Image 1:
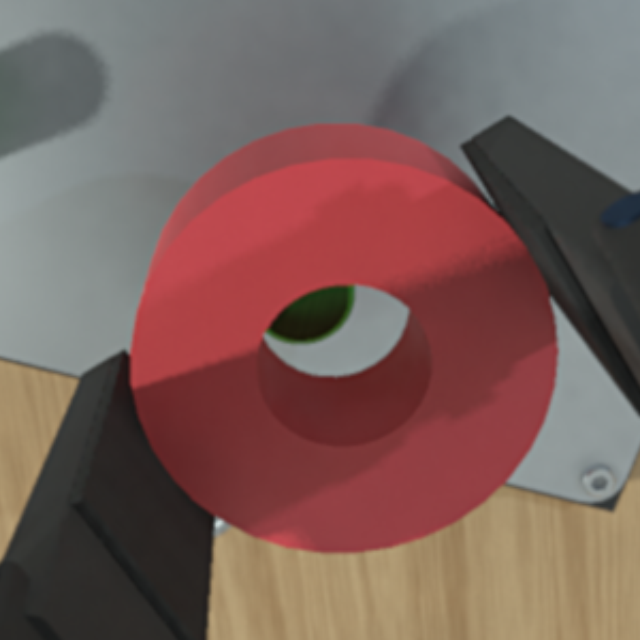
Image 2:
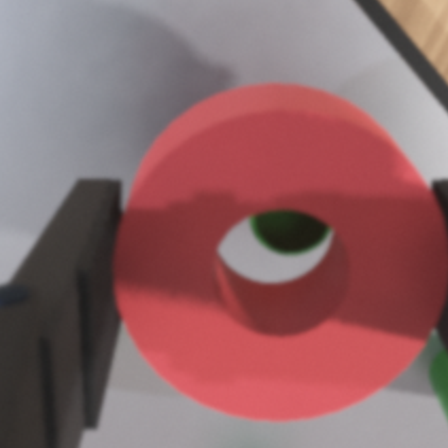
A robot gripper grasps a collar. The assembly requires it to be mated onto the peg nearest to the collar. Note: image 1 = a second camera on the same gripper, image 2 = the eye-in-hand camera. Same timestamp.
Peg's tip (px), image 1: [301, 296]
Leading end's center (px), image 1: [332, 305]
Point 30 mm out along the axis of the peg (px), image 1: [310, 380]
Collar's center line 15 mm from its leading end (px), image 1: [340, 346]
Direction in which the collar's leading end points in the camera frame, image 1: [0.00, -0.30, 0.95]
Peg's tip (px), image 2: [292, 217]
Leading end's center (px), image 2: [272, 227]
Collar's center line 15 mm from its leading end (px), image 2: [278, 258]
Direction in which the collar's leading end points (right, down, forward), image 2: [0.00, -0.30, 0.95]
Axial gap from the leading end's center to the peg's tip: 8 mm
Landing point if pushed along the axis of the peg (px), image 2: [270, 212]
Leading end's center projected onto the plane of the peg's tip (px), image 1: [329, 287]
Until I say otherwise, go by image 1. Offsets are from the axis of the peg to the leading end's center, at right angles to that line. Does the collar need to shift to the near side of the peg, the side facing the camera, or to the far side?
far
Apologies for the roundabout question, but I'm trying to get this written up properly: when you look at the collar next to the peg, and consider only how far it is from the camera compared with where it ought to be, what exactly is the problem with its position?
It's too close to the camera
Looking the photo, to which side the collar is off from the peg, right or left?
Right
